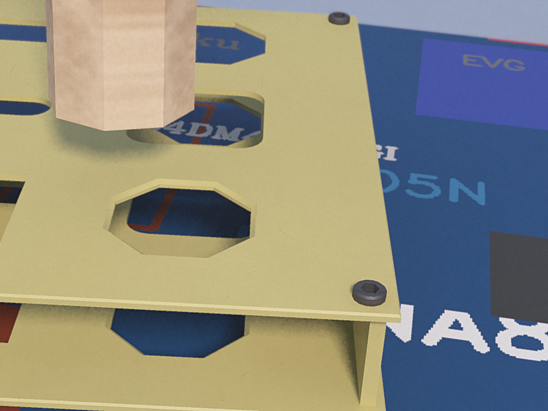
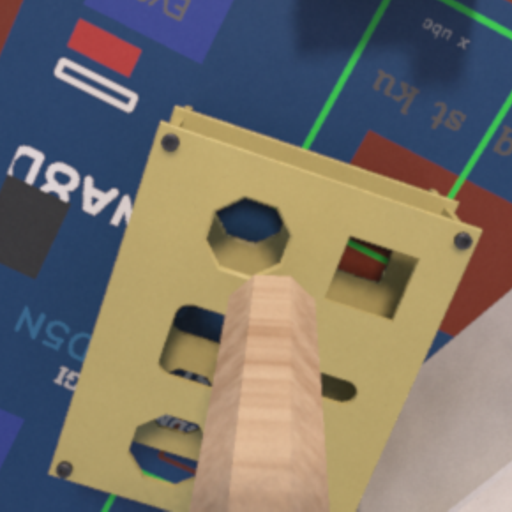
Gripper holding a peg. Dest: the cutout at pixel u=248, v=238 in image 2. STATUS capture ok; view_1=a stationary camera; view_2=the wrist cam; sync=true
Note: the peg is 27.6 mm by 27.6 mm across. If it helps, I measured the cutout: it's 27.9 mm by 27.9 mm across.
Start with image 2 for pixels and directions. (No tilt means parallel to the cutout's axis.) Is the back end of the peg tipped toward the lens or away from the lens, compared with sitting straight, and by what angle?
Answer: Away from the lens, 4°
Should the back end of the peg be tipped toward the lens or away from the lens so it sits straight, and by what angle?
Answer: Toward the lens, 4°
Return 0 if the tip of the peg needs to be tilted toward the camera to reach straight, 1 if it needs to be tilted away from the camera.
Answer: 1
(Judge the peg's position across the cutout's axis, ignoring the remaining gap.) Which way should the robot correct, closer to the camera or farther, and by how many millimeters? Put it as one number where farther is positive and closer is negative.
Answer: -15.7 mm
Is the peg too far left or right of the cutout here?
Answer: right
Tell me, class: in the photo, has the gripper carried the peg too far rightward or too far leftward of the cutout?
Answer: It has carried it too far rightward.
